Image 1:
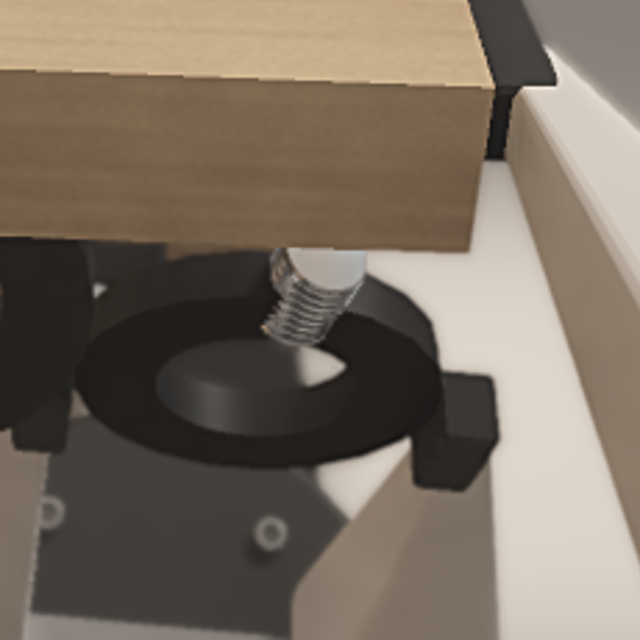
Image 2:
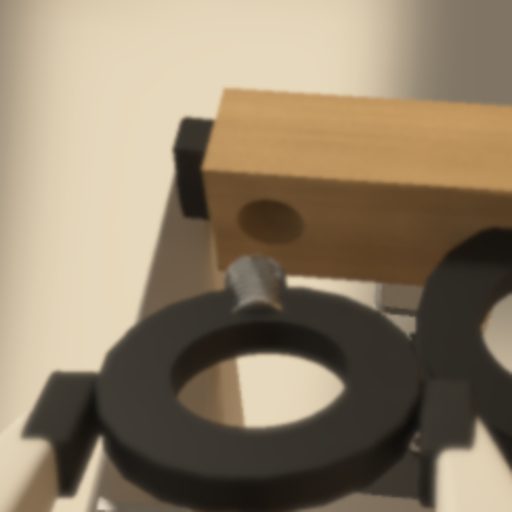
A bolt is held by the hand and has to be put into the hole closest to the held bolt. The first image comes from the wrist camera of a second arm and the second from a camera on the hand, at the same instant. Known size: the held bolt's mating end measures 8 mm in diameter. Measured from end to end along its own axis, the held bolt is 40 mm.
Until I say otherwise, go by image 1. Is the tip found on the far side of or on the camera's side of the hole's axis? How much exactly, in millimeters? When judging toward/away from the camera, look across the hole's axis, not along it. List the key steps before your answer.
Image 1: tip at (327, 251), hole at (344, 160)
Image 2: tip at (255, 280), hole at (270, 222)
Let g be the gap along the axis, d the offset away from image 1's camera, and s the offset to the right in image 1
s ≈ -0.7 mm
In image 1 it looks 8.1 mm out along the axis: 0.8 g - 0.6 d = 8.1
In image 2 it looks -0.4 mm across the axis (right is positive): -0.36 d - 0.93 s = -0.4
Solving: g = 12.3 mm, d = 2.9 mm
Final answer: far side, 2.9 mm
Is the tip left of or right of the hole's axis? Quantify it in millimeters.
left, 0.7 mm
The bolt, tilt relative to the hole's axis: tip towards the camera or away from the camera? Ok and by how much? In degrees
towards, 17 degrees
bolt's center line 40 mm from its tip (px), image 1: (208, 442)
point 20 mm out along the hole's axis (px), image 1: (326, 343)
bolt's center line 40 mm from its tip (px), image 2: (266, 497)
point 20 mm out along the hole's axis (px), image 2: (245, 344)
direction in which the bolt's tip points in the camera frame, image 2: [-0.12, -0.48, 0.87]
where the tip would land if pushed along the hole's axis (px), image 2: (270, 206)
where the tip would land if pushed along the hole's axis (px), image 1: (338, 137)
